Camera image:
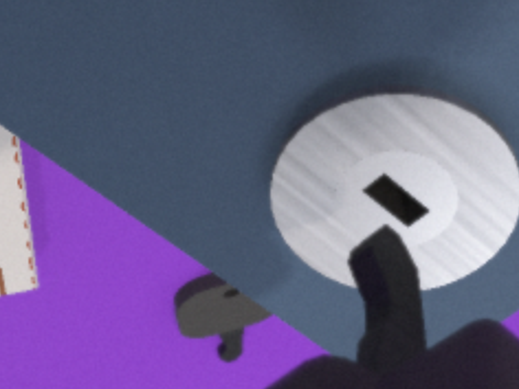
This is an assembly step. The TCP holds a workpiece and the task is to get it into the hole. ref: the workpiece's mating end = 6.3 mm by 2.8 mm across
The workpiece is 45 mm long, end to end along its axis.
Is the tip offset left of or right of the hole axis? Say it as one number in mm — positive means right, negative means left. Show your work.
Tip at [381, 237], hole at [396, 200]
Gap along the axis ≈ 9.3 mm
Pushed straight in, it lands at [381, 175]
Its miss has a component of 14.5 px left
Scale that way ≈ 10.09 px/mm
Offset = 14.5 / 10.09 = 1.4 mm
Answer: -1.4
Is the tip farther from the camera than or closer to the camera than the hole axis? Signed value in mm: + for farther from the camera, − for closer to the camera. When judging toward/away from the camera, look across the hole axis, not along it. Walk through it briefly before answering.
Tip at [381, 237], hole at [396, 200]
Gap along the axis ≈ 9.3 mm
Pushed straight in, it lands at [381, 175]
Its miss has a component of 25.0 px closer to the camera
Scale that way ≈ 8.01 px/mm
Offset = 25.0 / 8.01 = 3.1 mm
Answer: -3.1
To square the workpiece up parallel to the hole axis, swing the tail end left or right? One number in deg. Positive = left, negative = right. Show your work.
Tip at [381, 237]
10 mm back along its center line: [386, 316]
If it were straight, that would be at [381, 315]
The difference has a component of 5.0 px right
At about 12.11 px/mm, that's 5.0 / 12.11 = 0.4 mm
Its tail end leans asin(0.4 / 10) = 2° that way, so its tip points left
Answer: 2
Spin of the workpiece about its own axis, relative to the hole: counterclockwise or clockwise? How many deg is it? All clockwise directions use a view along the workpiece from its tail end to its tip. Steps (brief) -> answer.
Across its tip, its midline runs from [370, 245] to [393, 229]
Matched to the hole, that would run from [370, 245] to [392, 228]
So it's rolled about 2° clockwise
Answer: 2 degrees clockwise
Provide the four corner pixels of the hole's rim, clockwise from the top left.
[361, 190], [384, 172], [430, 210], [408, 227]
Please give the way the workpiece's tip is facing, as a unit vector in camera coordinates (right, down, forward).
[-0.05, -0.58, 0.81]
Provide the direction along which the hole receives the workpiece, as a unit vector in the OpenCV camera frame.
[-0.01, -0.58, 0.82]
